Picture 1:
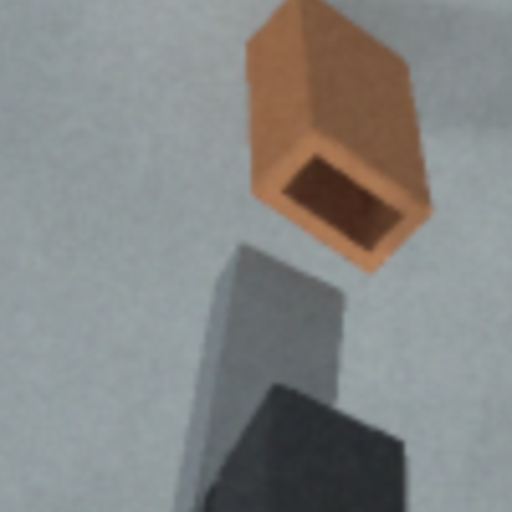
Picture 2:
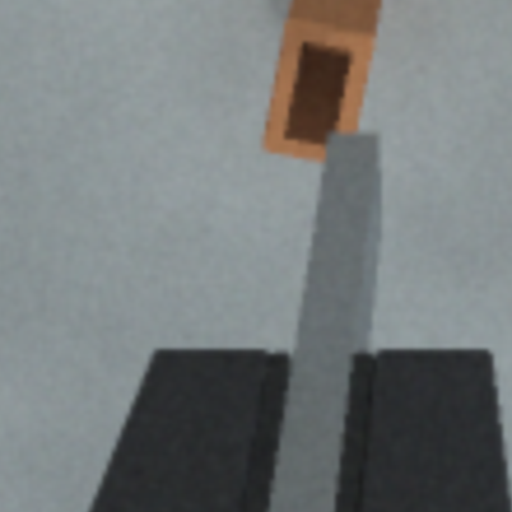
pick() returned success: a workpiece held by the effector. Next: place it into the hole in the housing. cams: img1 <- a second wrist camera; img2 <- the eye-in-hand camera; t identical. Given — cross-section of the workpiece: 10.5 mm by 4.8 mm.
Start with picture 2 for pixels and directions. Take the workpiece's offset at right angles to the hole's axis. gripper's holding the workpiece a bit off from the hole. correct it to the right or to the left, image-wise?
to the left

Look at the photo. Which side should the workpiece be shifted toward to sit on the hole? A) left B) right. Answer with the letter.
A

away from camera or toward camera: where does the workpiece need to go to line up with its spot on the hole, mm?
toward camera, 3.5 mm

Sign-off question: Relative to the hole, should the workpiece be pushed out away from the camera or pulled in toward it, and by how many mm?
In toward the camera, 3.5 mm

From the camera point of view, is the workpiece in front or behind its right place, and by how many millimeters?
Behind, 3.5 mm

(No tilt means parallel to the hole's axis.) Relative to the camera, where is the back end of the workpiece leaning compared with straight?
Away from the camera

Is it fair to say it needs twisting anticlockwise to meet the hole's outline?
No

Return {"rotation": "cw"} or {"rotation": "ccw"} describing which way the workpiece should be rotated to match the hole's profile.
{"rotation": "cw"}
